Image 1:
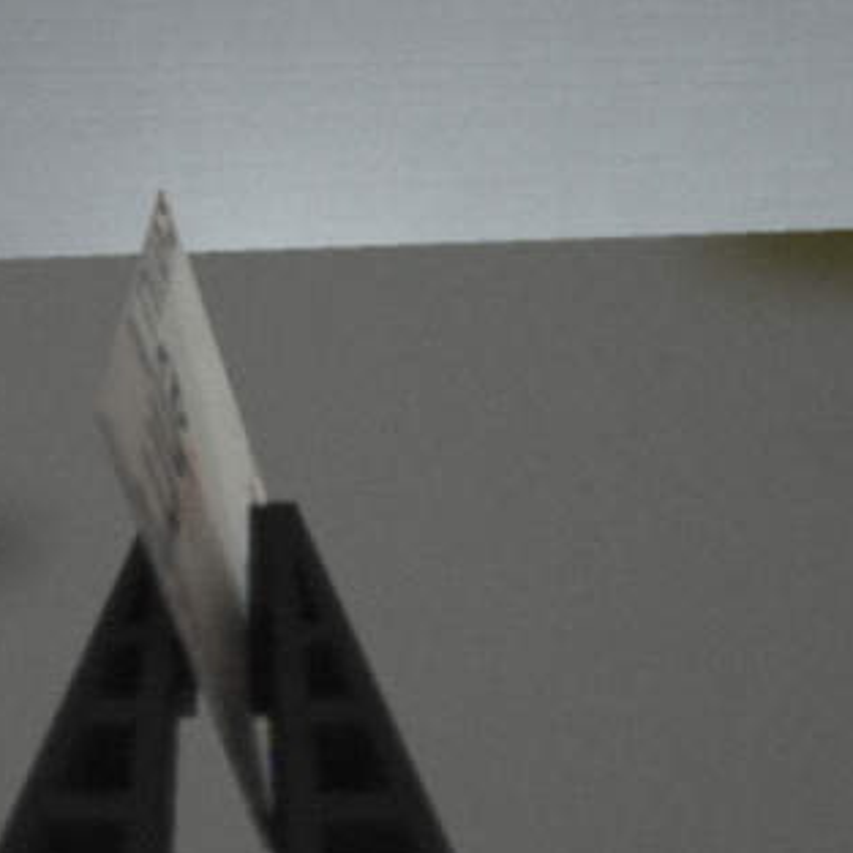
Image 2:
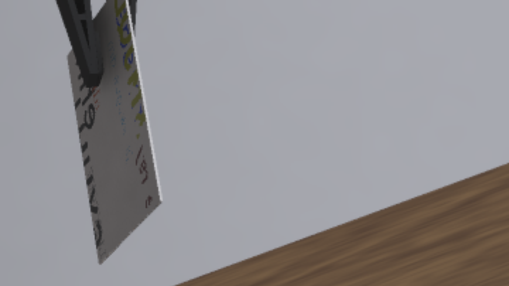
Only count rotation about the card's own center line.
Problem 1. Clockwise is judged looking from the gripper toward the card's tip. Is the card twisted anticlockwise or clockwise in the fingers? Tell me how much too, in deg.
17 degrees anticlockwise
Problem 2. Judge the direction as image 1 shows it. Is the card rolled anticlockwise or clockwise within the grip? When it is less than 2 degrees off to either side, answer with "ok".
Anticlockwise
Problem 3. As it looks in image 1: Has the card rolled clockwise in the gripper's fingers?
No
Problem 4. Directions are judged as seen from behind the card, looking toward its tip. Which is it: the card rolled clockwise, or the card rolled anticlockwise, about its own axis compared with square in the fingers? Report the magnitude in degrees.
17 degrees anticlockwise
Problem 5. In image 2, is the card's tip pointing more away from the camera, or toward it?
Toward
